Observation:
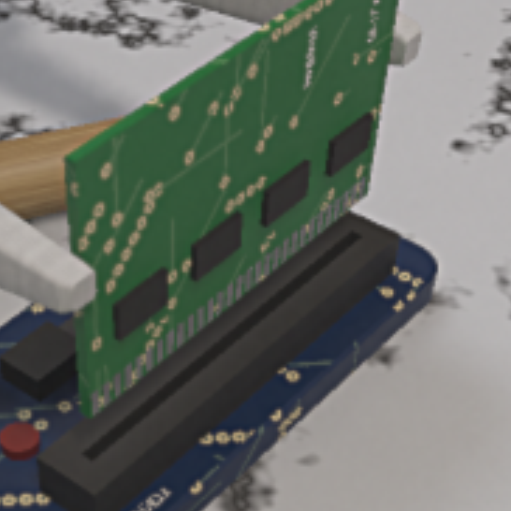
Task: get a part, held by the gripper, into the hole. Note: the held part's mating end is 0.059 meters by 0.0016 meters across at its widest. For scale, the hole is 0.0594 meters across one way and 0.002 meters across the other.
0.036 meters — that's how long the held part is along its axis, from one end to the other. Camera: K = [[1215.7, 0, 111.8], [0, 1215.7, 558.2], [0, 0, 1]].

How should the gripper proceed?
It's lined up and straight, so guide it straight in.
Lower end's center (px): (235,296)
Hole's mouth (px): (232,336)
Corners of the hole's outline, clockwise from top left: (84,451), (349,232), (360,237), (95,459)
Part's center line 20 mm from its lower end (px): (244,164)
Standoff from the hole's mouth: 7 mm
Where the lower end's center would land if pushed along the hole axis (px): (233,336)
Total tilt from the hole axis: 0°
